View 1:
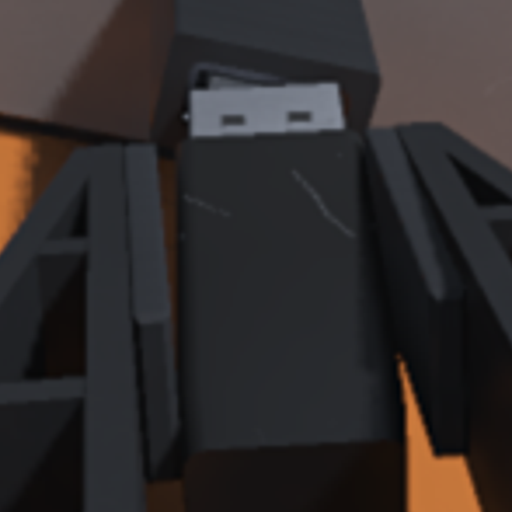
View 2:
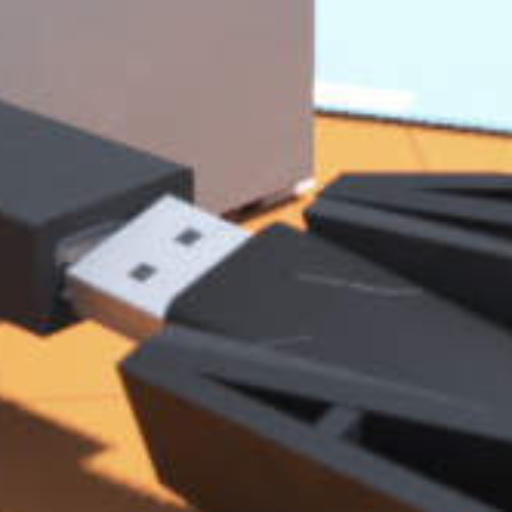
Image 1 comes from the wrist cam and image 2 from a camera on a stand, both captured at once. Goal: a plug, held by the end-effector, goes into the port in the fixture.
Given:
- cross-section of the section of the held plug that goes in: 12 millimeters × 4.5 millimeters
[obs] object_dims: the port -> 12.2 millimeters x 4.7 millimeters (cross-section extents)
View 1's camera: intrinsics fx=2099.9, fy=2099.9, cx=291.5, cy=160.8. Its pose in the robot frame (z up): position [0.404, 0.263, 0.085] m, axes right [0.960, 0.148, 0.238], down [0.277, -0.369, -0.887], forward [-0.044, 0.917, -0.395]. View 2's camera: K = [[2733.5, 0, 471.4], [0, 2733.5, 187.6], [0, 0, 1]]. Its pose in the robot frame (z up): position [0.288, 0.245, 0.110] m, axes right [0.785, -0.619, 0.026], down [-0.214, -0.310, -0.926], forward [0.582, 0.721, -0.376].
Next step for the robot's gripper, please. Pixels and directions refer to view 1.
Tilt the plug's rear end 4.0° nearer to the camera, pivoting on its tip. Roll it 15.9° clockwise, as seen from its rear end. Then push it straight in.
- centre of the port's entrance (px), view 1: (265, 108)
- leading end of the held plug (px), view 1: (264, 110)
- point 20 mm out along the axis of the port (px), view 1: (278, 217)
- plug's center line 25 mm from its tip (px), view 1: (278, 272)
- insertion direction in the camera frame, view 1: [-0.06, -0.42, 0.91]
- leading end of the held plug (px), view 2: (120, 253)
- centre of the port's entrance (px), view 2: (117, 251)
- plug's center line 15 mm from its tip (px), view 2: (255, 317)
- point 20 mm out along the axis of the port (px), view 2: (298, 321)
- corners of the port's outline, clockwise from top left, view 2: (61, 246), (171, 203), (171, 256), (62, 301)
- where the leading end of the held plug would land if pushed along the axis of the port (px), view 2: (117, 252)
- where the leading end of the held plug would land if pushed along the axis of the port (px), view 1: (264, 108)
